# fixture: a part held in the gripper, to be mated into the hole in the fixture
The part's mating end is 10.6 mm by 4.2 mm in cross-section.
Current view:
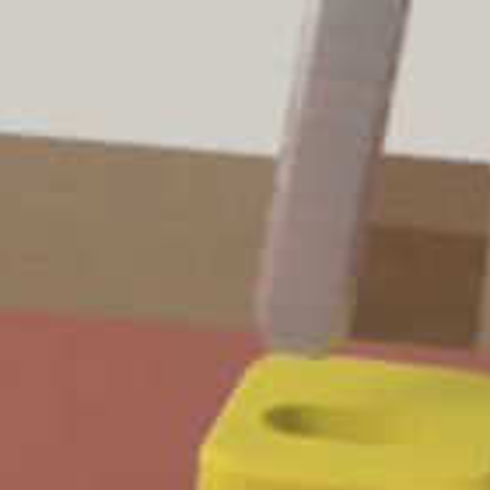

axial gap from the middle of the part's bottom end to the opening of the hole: 7.1 mm
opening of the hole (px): [343, 423]
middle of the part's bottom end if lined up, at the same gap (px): [349, 360]
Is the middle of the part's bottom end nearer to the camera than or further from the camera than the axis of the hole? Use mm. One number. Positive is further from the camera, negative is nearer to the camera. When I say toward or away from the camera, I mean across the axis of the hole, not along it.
1.1
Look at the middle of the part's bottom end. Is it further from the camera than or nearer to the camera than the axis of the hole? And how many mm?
1.1 mm further
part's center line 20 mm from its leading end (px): [329, 163]
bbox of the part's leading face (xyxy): [266, 347, 323, 360]
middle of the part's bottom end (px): [294, 353]
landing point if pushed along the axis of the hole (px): [289, 416]
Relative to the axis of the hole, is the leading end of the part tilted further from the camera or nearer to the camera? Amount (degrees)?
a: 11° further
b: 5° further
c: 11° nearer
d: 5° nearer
d
